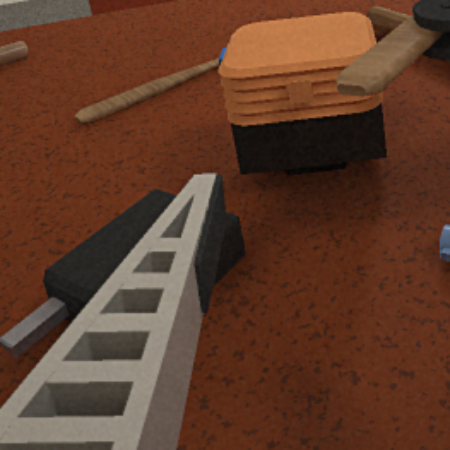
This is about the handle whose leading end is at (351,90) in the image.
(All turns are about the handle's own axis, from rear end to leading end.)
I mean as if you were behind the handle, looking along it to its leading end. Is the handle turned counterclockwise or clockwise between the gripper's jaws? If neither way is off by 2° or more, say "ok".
Clockwise
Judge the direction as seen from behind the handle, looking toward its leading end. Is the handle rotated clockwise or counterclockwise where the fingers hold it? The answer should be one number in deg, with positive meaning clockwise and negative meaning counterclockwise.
4
